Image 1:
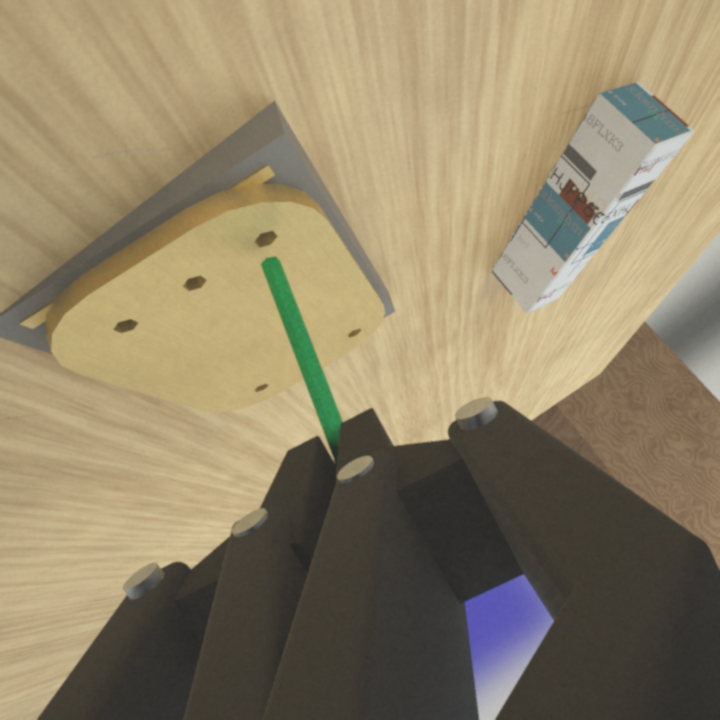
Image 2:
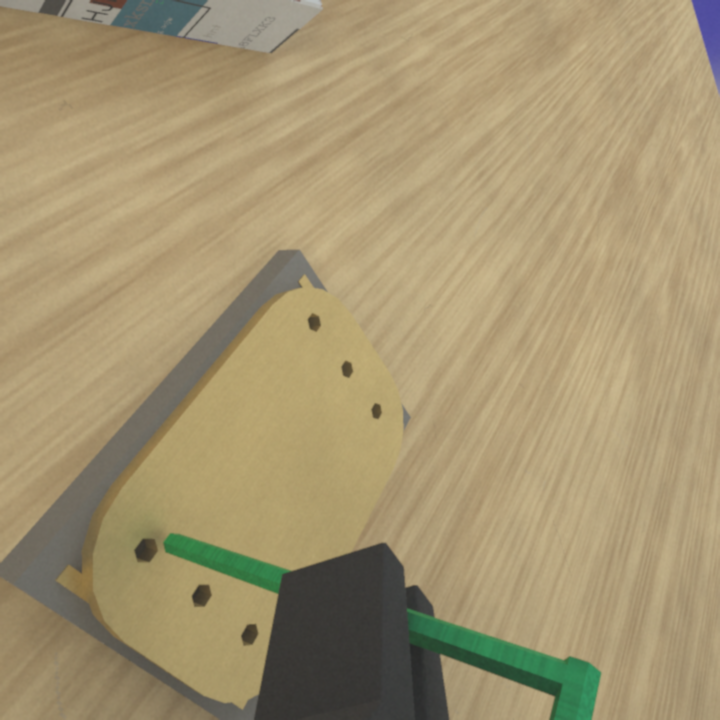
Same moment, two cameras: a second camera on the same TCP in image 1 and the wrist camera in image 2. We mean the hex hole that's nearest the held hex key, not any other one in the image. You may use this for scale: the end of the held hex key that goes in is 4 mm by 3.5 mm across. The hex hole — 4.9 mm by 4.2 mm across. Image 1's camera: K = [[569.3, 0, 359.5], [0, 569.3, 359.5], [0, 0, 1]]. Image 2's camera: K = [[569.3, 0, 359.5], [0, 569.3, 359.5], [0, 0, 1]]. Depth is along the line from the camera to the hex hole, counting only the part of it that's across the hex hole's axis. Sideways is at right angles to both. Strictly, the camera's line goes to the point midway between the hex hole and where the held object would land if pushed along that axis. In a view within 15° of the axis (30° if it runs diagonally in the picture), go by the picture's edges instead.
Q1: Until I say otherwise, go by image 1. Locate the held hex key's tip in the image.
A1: (270, 261)

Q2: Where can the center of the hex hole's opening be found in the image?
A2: (265, 239)

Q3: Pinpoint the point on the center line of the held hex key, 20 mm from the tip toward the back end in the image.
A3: (304, 351)

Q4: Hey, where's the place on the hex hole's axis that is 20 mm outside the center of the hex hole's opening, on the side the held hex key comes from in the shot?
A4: (309, 325)

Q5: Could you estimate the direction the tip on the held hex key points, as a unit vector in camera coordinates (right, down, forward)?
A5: [-0.36, -0.87, 0.32]

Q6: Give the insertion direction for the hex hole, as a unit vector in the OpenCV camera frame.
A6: [-0.44, -0.83, 0.33]

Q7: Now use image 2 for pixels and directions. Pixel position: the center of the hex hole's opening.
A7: (146, 550)

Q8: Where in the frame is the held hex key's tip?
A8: (171, 542)

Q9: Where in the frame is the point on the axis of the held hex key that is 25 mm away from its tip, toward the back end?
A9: (265, 575)

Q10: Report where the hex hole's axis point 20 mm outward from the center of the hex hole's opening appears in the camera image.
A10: (210, 571)

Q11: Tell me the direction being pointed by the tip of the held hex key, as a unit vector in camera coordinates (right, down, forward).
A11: [-0.79, -0.01, 0.61]

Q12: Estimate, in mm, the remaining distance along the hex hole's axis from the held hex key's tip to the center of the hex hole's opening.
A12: 2.5 mm

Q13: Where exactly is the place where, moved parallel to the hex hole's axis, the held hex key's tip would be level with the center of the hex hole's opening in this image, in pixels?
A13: (164, 540)

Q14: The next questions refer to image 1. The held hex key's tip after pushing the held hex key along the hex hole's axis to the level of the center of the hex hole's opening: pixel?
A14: (264, 251)

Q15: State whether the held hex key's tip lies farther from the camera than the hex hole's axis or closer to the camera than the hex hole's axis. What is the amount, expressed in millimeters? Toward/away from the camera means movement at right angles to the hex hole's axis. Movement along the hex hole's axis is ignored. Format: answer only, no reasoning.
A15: 3.5 mm farther

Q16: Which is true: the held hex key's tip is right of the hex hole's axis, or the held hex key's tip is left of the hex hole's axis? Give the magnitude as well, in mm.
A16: 1.2 mm left

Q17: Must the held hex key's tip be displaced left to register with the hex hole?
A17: no

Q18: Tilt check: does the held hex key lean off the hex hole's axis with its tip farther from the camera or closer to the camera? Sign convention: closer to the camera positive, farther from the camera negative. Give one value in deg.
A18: 0.7

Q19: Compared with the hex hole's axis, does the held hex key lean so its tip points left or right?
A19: right

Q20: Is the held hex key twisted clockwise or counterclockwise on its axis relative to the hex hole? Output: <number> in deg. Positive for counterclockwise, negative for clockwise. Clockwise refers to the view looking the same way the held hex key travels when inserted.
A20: -1.3

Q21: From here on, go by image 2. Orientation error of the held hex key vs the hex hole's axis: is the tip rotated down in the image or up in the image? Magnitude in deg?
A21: 1.7° up
